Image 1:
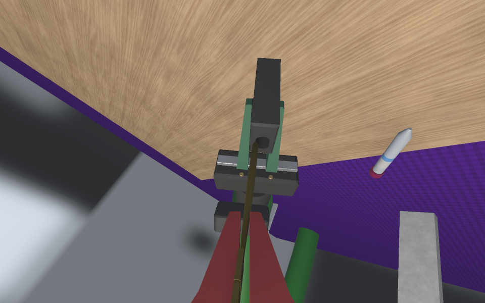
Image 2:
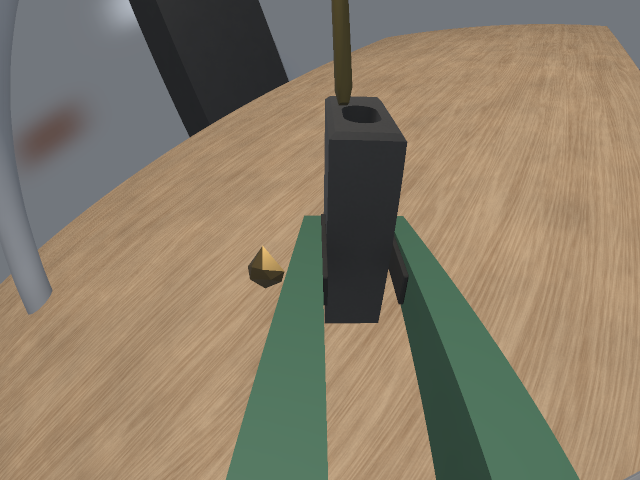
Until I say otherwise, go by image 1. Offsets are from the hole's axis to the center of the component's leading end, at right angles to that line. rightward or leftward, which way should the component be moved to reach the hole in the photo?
rightward

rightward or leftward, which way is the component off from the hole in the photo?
leftward

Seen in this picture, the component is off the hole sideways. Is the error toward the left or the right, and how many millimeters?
Toward the left, 4.6 mm

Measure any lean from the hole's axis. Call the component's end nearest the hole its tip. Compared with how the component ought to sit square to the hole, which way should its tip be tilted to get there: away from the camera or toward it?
Toward it
